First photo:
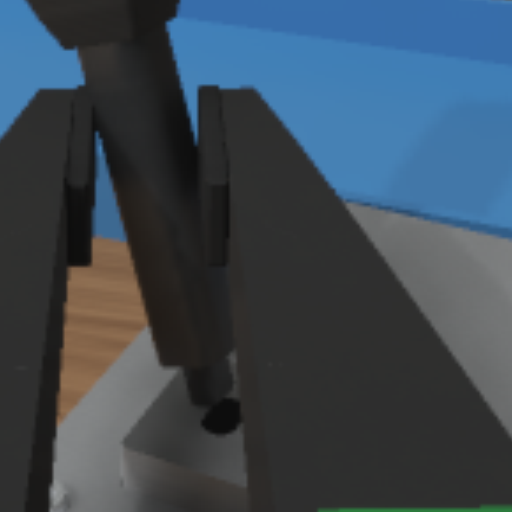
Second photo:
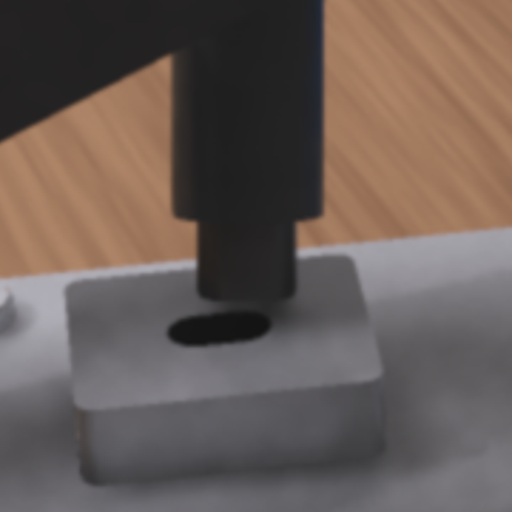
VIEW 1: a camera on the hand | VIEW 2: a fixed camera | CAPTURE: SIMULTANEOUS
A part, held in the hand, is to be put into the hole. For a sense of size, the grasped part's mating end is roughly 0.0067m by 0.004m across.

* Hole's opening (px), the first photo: [224, 416]
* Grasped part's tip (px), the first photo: [213, 394]
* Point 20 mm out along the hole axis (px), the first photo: [227, 266]
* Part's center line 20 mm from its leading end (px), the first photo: [172, 233]
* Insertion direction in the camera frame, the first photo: [0.00, 0.92, 0.39]
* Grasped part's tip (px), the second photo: [246, 296]
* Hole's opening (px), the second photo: [219, 328]
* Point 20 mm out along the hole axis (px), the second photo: [198, 57]
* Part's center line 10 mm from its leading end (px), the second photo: [247, 148]
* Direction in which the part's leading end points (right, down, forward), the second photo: [-0.01, 0.99, 0.14]
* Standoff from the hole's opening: 1 mm
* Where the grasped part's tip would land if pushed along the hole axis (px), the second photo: [247, 307]
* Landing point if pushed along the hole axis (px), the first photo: [213, 400]

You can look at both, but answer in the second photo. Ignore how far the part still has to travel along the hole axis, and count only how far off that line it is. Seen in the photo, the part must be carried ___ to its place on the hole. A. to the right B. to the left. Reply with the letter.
B

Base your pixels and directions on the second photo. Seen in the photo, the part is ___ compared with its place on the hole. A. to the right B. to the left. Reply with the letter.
A

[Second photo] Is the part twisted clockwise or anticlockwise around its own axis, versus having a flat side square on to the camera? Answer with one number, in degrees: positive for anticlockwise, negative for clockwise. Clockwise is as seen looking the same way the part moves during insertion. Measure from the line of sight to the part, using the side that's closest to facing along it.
4

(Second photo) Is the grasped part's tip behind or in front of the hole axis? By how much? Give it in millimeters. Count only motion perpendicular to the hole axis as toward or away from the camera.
3 mm behind

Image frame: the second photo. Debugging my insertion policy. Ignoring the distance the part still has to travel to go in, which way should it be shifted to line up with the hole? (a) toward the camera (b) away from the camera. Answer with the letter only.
a

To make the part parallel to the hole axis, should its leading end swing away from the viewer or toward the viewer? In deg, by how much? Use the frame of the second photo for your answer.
18° away

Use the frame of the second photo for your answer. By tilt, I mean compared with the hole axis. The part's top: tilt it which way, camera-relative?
Toward the camera.

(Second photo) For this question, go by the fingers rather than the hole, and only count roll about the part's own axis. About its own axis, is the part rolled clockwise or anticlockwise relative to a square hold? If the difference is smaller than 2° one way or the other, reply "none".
Clockwise
